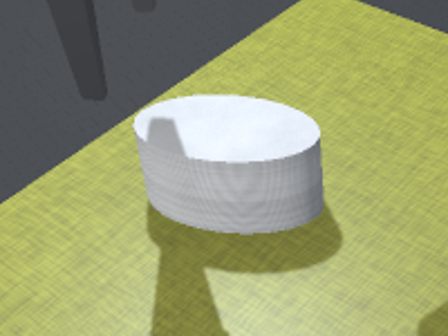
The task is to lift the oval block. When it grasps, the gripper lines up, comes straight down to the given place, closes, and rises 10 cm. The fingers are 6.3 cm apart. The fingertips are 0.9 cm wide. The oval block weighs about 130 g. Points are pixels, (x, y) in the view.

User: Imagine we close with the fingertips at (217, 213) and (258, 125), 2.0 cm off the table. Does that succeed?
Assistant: Yes
